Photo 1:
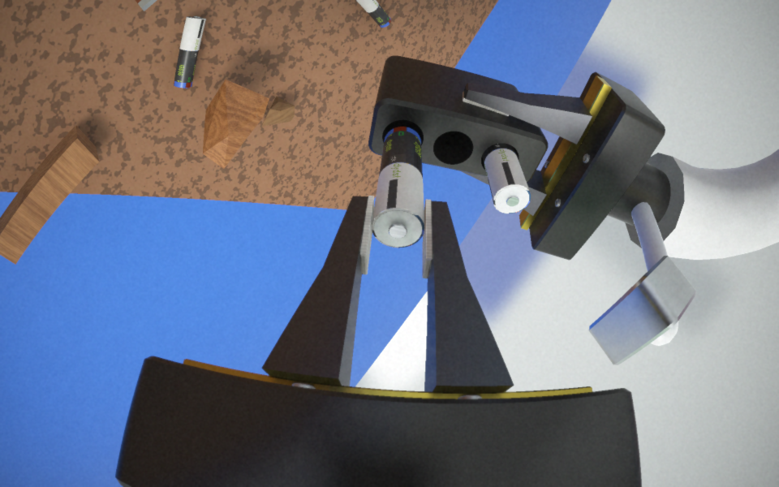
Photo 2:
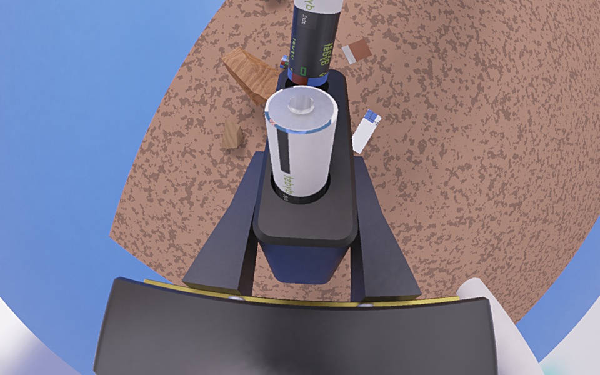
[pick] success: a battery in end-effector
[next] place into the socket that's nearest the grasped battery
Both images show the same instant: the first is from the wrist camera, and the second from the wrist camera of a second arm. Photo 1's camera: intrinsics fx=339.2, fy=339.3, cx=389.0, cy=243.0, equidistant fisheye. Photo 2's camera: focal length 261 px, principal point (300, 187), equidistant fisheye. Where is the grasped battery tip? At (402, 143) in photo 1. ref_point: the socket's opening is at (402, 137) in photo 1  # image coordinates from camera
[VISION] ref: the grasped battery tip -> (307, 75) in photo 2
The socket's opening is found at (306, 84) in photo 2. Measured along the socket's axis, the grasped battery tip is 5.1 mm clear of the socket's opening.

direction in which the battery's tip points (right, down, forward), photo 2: [-0.10, 0.51, 0.85]
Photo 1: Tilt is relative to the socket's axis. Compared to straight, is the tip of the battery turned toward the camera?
No
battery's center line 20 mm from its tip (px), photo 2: (312, 38)
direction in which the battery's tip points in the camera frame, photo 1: [0.06, -0.69, 0.72]
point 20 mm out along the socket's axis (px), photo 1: (401, 160)
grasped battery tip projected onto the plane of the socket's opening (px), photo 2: (307, 84)
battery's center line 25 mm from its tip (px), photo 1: (401, 168)
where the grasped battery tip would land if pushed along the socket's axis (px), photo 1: (402, 137)
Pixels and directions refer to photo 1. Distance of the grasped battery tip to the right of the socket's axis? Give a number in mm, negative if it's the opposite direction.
0.0
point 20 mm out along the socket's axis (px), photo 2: (307, 48)
